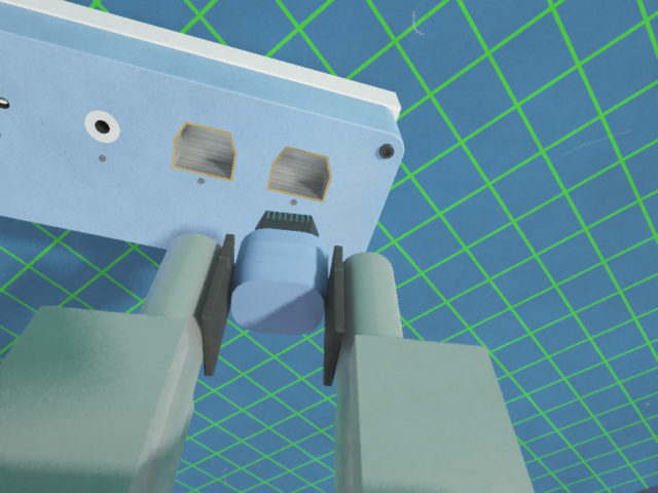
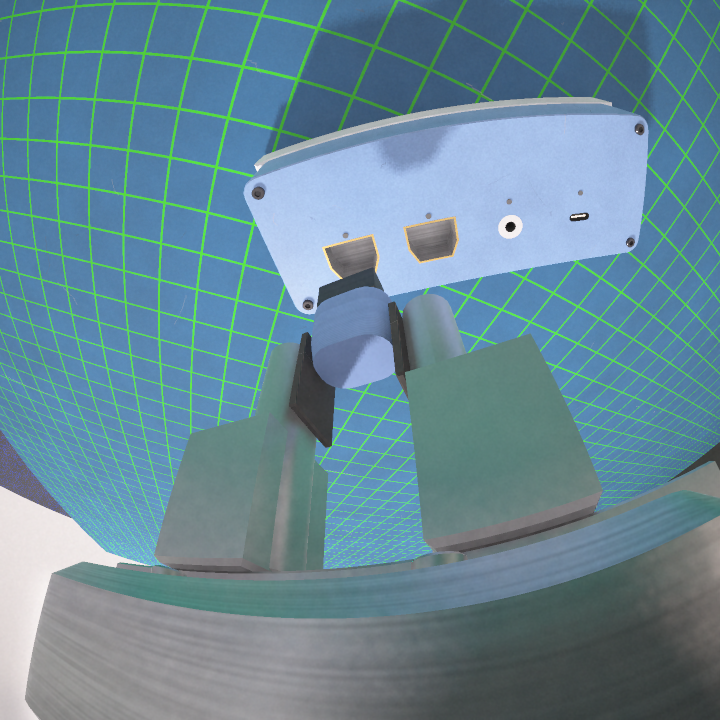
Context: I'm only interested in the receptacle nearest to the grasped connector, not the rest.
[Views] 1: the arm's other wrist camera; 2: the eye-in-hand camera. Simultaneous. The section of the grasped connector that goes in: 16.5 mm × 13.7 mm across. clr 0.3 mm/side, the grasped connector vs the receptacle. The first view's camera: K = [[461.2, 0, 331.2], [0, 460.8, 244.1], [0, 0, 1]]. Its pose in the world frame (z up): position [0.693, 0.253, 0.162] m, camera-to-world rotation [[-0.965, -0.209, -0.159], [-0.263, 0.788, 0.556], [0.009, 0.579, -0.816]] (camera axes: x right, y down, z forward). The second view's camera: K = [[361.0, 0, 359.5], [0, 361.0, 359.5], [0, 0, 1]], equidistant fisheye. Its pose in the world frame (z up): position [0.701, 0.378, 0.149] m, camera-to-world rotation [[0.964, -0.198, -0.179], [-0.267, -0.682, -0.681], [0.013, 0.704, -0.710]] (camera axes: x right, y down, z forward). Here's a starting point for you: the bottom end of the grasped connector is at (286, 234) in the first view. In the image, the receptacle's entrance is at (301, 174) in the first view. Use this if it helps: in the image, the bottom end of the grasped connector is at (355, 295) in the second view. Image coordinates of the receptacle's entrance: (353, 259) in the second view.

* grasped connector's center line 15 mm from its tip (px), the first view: (282, 270)
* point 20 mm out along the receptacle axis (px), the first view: (297, 208)
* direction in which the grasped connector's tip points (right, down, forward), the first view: [-0.01, -0.58, 0.82]
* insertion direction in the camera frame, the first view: [-0.01, -0.58, 0.82]
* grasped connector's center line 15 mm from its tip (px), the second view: (355, 328)
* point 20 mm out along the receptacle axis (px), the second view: (353, 289)
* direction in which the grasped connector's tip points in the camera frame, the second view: [-0.01, -0.70, 0.71]
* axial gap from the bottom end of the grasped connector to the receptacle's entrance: 28.6 mm
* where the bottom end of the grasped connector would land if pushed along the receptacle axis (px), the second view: (355, 249)
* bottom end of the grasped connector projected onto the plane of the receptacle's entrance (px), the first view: (293, 183)
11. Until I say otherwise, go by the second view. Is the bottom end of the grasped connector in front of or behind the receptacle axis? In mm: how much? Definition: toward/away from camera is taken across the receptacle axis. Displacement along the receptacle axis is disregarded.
3.8 mm in front
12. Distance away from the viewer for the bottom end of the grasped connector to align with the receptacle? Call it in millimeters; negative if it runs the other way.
3.8
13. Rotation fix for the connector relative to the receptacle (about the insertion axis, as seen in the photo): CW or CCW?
CW
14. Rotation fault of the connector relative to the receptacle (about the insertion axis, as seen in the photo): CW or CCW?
CCW
